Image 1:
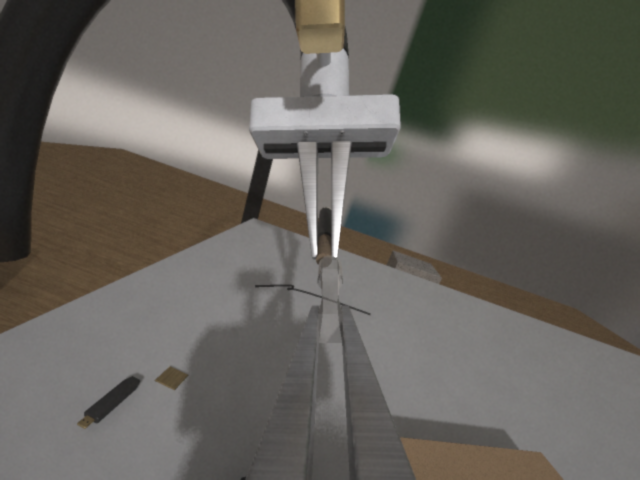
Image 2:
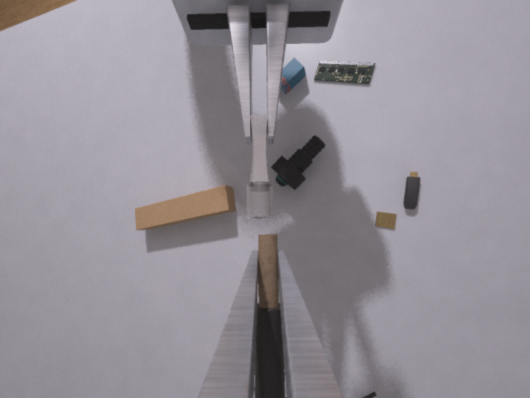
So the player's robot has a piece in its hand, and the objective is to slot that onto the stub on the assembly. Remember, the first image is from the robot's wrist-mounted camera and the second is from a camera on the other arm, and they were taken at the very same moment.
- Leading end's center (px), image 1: [330, 265]
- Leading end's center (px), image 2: [260, 217]
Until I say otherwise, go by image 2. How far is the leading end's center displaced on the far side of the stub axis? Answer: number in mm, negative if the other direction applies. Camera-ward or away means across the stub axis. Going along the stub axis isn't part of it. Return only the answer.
-0.7
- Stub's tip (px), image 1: [323, 260]
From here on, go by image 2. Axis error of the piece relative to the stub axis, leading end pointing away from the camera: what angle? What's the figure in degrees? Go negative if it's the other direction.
0.0
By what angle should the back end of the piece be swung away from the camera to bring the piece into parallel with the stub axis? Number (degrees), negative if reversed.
0.0
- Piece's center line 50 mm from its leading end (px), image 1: [330, 301]
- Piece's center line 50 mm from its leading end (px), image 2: [259, 152]
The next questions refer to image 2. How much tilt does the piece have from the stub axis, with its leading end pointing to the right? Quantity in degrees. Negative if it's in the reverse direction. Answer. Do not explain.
0.0
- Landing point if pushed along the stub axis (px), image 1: [330, 259]
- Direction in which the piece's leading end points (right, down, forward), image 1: [0.04, -0.36, 0.93]
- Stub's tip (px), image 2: [267, 234]
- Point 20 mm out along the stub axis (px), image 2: [267, 206]
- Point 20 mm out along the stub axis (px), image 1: [323, 271]
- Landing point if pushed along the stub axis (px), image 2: [260, 234]
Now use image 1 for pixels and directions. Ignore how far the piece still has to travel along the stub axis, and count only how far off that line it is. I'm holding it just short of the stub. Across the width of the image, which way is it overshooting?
To the right.
